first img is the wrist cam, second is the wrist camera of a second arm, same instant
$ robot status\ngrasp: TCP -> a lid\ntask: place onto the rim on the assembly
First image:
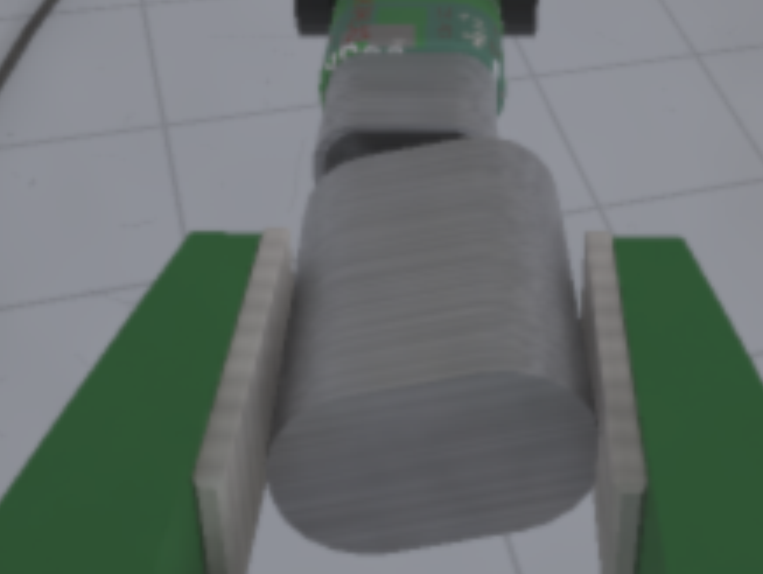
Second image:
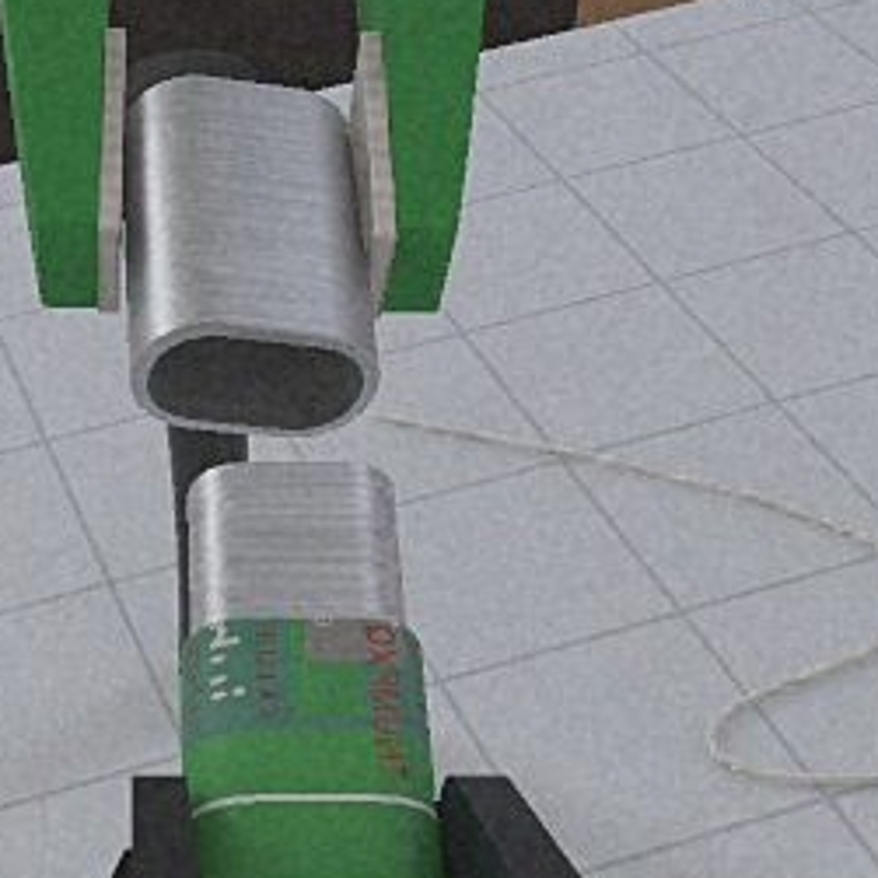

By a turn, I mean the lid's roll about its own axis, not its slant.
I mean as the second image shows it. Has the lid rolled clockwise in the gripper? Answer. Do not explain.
Yes

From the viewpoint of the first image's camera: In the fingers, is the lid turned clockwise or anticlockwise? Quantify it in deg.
Anticlockwise, 11°
